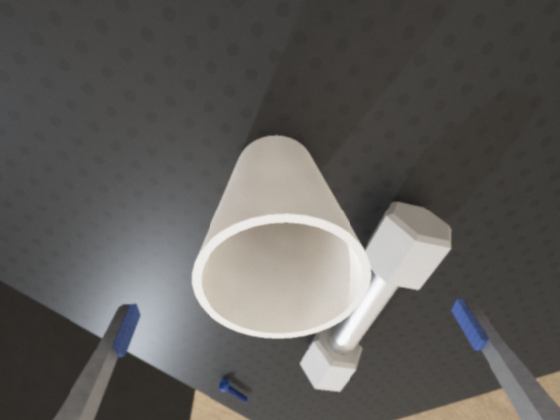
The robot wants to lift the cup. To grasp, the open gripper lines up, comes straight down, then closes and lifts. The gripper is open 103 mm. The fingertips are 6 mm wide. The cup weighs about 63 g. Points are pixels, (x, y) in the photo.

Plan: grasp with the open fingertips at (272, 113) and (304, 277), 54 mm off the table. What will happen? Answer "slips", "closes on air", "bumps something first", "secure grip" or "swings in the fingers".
secure grip
